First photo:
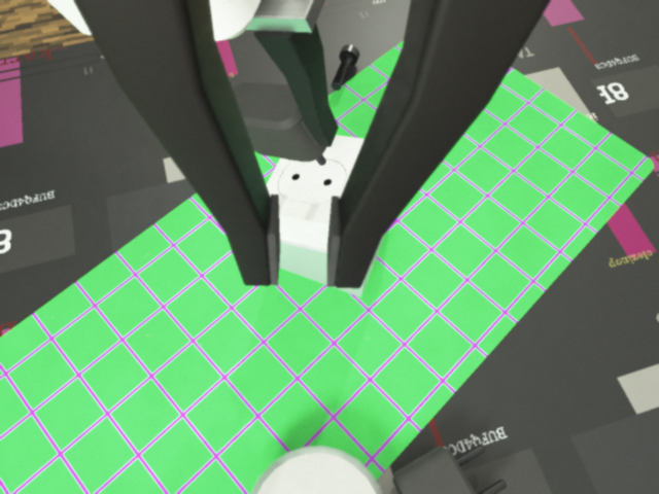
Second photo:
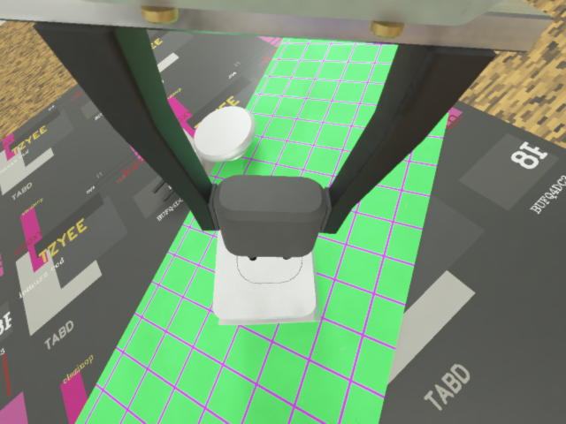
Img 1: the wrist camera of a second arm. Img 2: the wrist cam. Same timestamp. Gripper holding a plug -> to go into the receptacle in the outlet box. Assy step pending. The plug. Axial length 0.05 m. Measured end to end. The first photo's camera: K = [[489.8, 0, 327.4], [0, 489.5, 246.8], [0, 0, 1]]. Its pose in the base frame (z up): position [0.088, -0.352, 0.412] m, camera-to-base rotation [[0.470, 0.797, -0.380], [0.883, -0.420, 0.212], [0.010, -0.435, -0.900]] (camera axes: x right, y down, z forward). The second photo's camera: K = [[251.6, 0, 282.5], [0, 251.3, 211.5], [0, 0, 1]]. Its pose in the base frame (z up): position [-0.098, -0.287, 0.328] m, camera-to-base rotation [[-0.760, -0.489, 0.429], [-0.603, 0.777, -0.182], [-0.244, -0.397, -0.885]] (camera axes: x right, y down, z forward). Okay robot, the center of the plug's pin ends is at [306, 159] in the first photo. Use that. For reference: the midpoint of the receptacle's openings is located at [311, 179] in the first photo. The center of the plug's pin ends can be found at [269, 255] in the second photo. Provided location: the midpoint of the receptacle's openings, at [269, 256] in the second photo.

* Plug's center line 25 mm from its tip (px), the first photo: [286, 133]
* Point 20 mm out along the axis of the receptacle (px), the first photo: [300, 154]
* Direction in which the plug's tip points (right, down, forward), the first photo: [0.34, 0.34, 0.88]
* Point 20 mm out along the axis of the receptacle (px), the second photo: [268, 245]
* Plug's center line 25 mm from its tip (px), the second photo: [270, 229]
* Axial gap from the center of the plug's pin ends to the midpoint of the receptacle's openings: 12.7 mm
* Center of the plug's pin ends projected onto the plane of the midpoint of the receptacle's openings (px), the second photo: [270, 261]
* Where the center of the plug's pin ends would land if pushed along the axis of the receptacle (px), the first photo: [313, 175]

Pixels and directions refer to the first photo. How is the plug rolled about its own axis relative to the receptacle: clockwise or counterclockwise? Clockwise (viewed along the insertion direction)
Clockwise

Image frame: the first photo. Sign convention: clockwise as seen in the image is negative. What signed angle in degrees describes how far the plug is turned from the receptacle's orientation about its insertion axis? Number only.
-2.4

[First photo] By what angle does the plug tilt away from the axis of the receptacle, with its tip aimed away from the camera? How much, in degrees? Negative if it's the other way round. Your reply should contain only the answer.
7.2

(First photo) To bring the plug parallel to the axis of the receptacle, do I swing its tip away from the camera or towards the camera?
Towards

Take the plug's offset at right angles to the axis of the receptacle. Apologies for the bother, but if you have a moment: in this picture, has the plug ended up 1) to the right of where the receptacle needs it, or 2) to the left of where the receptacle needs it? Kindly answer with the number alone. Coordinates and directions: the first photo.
1

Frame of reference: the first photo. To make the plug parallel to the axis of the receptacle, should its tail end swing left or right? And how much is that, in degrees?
9.3 degrees right

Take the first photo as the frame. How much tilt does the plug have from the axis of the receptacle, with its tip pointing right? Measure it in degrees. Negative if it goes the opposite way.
9.3

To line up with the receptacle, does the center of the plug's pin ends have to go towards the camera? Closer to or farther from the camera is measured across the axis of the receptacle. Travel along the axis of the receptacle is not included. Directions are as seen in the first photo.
Yes

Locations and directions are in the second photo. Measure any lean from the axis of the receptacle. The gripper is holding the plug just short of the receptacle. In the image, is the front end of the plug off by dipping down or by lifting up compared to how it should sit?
down
